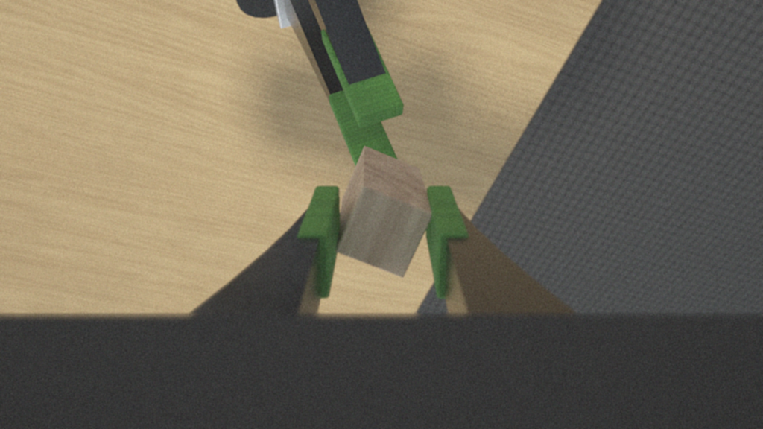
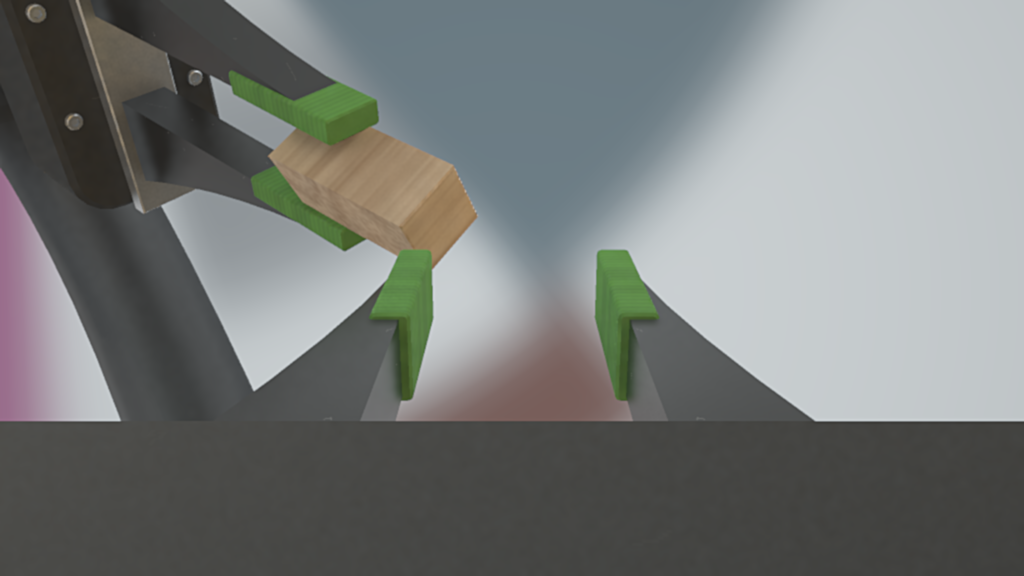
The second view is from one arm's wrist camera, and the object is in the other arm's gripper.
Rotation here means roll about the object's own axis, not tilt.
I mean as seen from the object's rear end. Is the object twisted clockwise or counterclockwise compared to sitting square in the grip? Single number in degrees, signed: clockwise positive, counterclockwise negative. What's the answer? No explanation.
+23
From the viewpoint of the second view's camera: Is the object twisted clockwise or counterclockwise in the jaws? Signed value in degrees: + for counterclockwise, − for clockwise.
+23
